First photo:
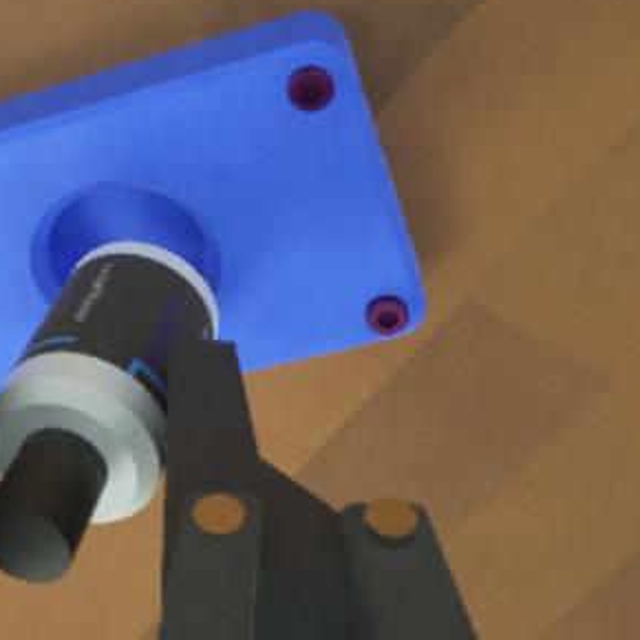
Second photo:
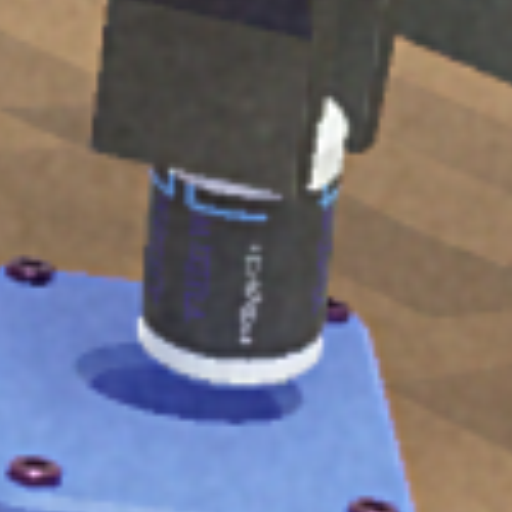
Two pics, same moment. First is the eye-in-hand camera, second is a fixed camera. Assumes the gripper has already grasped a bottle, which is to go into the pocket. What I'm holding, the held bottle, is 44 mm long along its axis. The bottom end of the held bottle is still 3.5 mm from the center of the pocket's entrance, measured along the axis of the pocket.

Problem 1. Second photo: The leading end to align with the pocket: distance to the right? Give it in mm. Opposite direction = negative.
-3.9
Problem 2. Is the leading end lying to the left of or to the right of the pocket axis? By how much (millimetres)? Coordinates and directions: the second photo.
3.9 mm right
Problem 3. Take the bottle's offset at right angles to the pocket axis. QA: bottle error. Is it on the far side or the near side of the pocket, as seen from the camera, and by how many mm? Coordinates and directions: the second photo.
Far side, 2.3 mm
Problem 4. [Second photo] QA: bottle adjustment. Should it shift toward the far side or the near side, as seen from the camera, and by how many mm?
Near side, 2.3 mm
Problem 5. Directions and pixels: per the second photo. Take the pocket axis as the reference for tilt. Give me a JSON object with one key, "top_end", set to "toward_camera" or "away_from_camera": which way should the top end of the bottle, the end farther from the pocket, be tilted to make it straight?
{"top_end": "away_from_camera"}
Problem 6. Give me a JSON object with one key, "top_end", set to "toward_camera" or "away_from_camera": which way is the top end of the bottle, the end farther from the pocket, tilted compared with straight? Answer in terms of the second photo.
{"top_end": "toward_camera"}
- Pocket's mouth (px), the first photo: (125, 264)
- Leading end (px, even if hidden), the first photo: (146, 300)
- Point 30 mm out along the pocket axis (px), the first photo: (97, 415)
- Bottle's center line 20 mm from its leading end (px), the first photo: (98, 396)
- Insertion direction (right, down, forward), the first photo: [0.06, -0.45, 0.89]
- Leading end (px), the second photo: (228, 352)
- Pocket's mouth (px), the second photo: (189, 382)
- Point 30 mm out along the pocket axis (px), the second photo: (227, 128)
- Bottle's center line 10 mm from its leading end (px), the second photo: (236, 275)
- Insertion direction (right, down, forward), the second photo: [-0.17, 0.90, 0.41]
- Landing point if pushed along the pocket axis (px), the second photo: (224, 381)
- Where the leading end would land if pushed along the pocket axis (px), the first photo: (148, 284)
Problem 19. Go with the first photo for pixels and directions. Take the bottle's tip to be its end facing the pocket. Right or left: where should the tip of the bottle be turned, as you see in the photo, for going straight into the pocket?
left
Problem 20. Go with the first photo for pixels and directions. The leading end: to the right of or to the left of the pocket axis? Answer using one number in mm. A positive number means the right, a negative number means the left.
3.6
